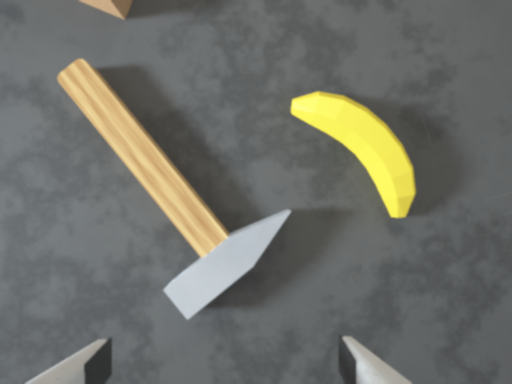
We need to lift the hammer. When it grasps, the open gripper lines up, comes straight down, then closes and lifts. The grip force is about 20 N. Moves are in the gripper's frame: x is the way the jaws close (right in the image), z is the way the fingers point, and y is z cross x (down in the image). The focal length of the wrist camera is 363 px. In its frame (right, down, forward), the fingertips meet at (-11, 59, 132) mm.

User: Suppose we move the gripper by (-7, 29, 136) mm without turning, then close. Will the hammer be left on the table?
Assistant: Yes

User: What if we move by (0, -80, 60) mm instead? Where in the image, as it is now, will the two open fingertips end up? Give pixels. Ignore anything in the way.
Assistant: (154, 153) and (310, 152)

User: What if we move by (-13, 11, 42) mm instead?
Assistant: (119, 339) and (291, 337)

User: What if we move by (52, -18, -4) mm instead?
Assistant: (256, 308) and (488, 306)

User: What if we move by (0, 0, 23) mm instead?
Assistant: (133, 331) and (325, 329)
